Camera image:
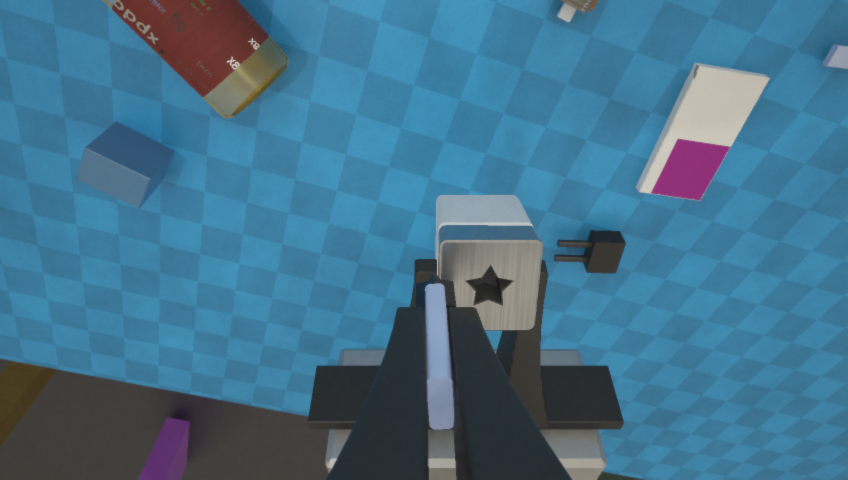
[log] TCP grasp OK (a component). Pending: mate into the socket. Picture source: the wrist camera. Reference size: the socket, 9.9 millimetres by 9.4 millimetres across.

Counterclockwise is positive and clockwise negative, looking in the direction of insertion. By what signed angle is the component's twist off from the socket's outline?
+4°
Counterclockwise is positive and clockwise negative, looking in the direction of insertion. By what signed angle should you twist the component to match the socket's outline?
-4°
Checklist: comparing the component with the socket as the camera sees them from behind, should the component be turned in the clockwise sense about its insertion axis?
Yes
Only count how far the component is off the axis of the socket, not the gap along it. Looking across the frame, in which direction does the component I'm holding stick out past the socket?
To the left.
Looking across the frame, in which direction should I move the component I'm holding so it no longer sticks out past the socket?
To the right.
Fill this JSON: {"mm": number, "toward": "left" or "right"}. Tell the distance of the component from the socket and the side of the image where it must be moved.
{"mm": 11.9, "toward": "right"}
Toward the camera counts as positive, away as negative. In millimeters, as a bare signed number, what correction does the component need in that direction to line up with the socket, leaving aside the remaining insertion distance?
-2.2
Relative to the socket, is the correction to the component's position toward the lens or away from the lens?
Away from the lens
